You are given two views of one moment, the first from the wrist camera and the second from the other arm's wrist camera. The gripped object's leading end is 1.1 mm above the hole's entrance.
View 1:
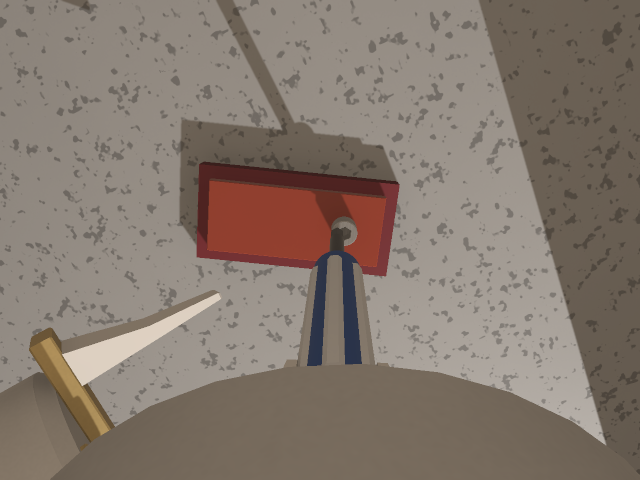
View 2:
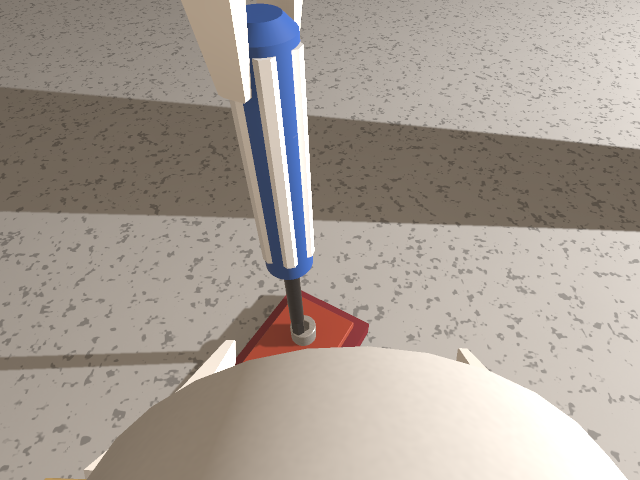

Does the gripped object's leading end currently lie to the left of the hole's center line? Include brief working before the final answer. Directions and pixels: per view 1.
Tip at [336, 233], hole at [344, 233]
Gap along the axis ≈ 1.1 mm
Pushed straight in, it lands at [336, 232]
Its miss has a component of 7.4 px left
Scale that way ≈ 2.36 px/mm
Offset = 7.4 / 2.36 = 3.1 mm
So: yes
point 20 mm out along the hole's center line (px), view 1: [345, 248]
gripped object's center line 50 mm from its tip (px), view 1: [336, 276]
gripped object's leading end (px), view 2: [298, 330]
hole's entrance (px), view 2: [302, 325]
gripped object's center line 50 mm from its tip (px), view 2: [288, 255]
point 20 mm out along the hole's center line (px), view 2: [300, 299]
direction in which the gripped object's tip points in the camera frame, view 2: [0.00, 0.65, 0.76]
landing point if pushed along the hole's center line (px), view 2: [298, 331]
